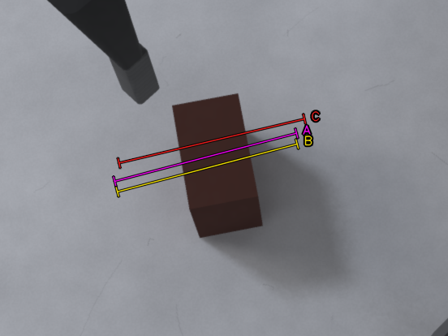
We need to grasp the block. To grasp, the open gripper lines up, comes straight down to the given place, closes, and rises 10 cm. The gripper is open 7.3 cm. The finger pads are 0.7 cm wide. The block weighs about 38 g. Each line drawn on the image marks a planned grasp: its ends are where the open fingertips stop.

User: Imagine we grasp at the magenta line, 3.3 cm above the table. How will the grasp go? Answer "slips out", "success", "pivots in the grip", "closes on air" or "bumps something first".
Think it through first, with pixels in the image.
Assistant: Open fingertips: [114, 181] and [296, 133]
Way in: clear.
The fingers overlap it by 0.3 cm from their tips.
Width at the pads: 2.7 cm
Once gripped, the pads press on it head-on.
Weight: about 38 g
Center of mass: [218, 167], 0.1 cm horizontally from the middle of where it's gripped
The pads can hold that.
Answer: success
